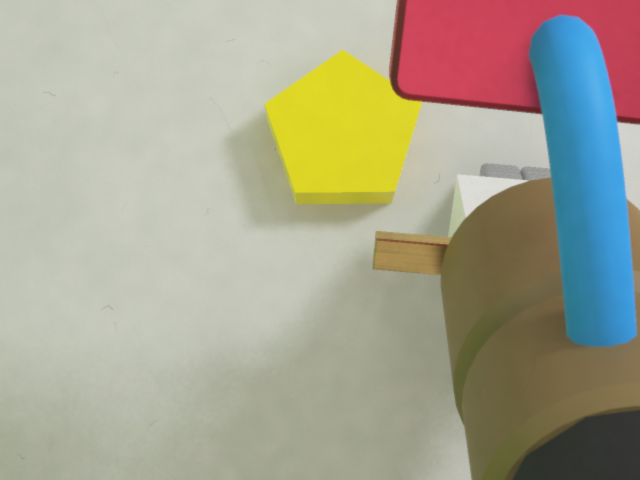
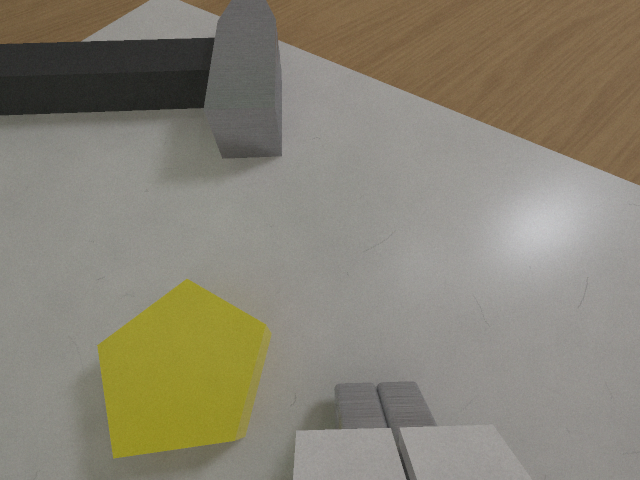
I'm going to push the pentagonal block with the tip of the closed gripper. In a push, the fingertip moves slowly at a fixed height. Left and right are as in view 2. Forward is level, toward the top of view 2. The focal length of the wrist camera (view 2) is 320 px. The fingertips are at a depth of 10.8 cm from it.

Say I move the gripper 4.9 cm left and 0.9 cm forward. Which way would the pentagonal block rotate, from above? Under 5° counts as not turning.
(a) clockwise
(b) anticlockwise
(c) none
c
